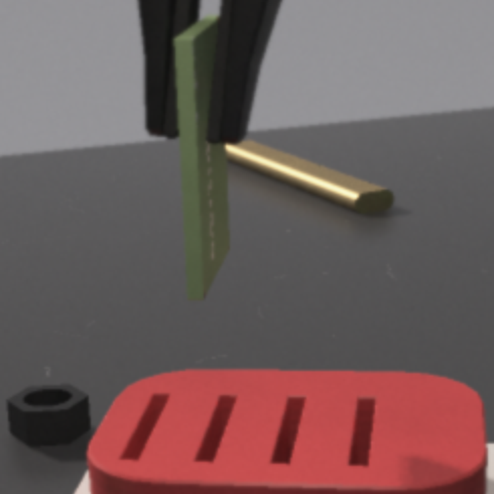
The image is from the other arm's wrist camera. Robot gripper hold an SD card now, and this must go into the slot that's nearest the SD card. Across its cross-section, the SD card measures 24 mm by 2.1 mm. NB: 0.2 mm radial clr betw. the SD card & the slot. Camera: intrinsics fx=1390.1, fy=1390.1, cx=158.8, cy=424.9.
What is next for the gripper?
It's lined up and straight, so guide it straight in.
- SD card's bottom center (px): [209, 274]
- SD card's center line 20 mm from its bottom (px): [203, 122]
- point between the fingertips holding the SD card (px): [196, 139]
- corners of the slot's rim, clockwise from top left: [220, 394], [238, 394], [213, 461], [194, 461]
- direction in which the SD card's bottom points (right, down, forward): [0.05, 0.93, 0.38]
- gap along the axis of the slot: 22 mm
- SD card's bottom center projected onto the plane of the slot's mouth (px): [216, 426]
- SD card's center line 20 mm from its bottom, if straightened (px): [203, 122]
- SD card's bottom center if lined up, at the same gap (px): [211, 274]
